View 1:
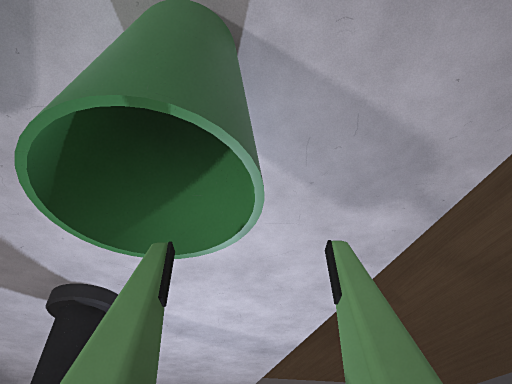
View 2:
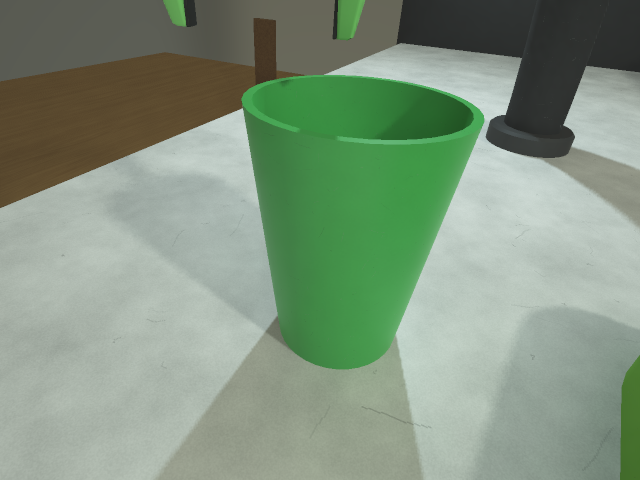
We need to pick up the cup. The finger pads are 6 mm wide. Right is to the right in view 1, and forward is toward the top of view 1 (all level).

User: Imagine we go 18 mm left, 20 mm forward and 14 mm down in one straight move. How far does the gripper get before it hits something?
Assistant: All the way
